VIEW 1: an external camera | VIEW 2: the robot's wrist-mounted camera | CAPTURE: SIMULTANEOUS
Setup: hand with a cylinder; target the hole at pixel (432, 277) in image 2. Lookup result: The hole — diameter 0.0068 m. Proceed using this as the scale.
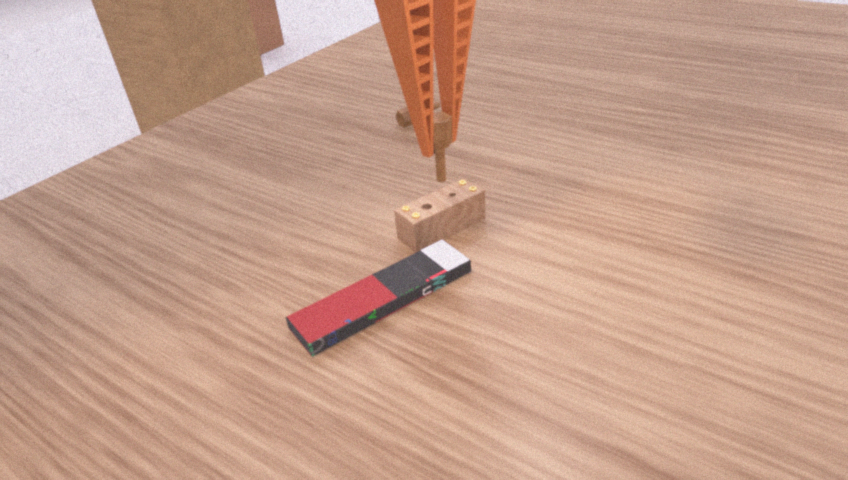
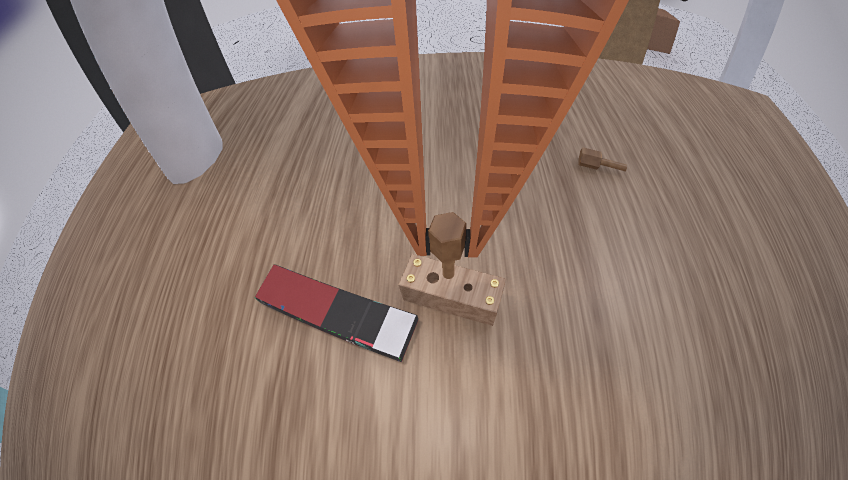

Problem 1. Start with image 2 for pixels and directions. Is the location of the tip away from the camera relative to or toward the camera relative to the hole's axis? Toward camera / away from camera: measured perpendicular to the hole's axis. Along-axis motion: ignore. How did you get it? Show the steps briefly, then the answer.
Image 2: tip at [448, 273], hole at [432, 277]
Image 1: tip at [441, 179], hole at [426, 206]
Let g be the gap along the axis, d the offset away from image 2's camera, and s the offset to the right in image 2
s ≈ 8.2 mm
In image 2 it looks 1.0 mm out along the axis: 0.45 g + 0.89 d - 0.04 s = 1.0
In image 1 it looks 15.0 mm out along the axis: 0.84 g + 0.3 d + 0.45 s = 15.0
Solving: g = 15.8 mm, d = -6.5 mm
=> Toward
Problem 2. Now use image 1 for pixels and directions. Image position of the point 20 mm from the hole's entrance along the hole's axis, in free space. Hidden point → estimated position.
[424, 177]
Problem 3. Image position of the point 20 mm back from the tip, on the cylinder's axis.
[439, 149]
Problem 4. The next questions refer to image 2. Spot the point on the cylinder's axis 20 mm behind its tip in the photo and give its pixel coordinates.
[448, 252]
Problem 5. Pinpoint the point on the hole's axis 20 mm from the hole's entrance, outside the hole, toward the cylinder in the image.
[430, 259]
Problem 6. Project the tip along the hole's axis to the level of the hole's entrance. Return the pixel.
[449, 287]
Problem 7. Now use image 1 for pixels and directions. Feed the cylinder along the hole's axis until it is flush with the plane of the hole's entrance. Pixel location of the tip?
[442, 202]
